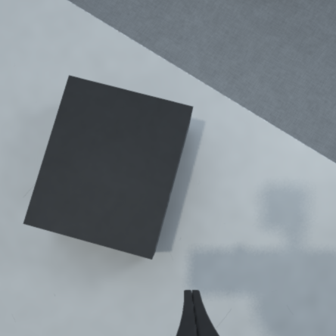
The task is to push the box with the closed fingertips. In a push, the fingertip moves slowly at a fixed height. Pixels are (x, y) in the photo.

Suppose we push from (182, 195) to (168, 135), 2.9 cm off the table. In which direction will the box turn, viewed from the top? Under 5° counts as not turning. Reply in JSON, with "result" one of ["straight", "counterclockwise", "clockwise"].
{"result": "counterclockwise"}
